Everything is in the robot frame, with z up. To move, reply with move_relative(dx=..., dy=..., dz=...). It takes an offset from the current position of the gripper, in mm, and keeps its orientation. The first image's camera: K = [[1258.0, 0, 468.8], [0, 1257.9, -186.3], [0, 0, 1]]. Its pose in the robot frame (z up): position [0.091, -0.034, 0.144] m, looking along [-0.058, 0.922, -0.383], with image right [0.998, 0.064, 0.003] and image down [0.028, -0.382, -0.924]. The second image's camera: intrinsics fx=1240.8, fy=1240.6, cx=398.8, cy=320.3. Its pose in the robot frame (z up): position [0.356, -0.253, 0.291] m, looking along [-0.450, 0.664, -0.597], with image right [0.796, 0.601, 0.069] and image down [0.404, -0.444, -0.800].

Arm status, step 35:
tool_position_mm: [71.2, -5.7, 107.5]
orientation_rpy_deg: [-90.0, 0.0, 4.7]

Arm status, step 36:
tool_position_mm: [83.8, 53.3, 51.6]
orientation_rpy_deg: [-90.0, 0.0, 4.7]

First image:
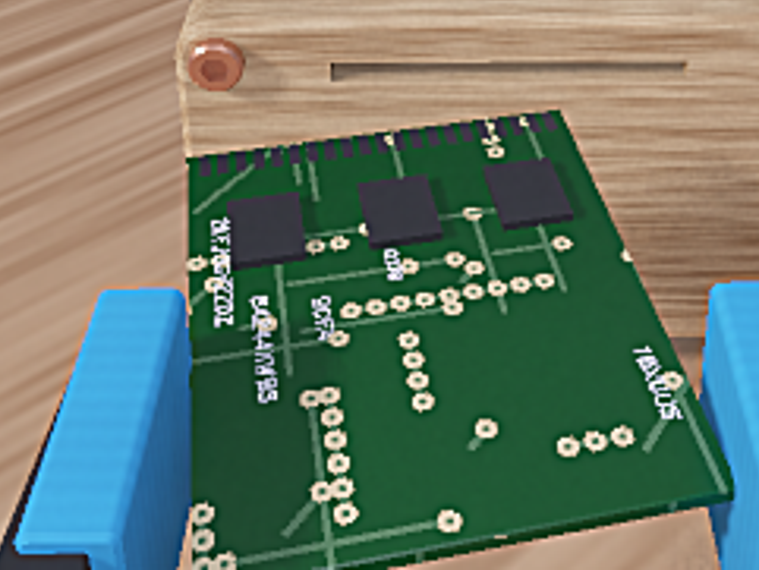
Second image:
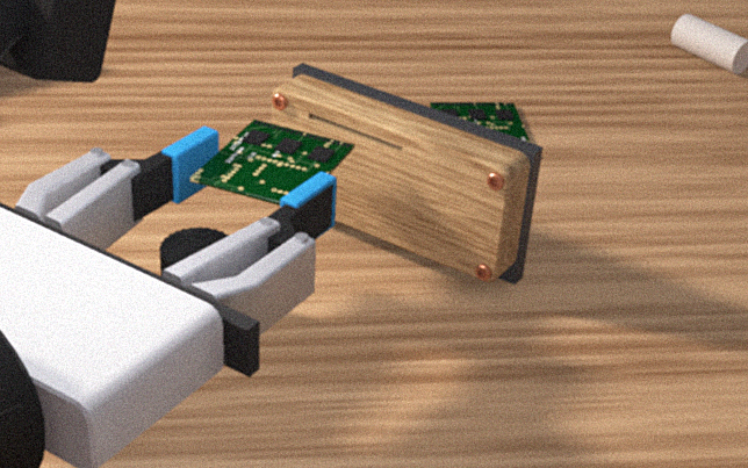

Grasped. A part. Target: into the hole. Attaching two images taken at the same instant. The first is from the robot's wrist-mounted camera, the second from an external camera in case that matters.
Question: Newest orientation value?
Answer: [-90.0, 0.0, 4.7]
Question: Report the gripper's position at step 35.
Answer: [71.2, -5.7, 107.5]
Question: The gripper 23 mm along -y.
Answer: move_relative(dx=0.0, dy=-23.0, dz=0.0)
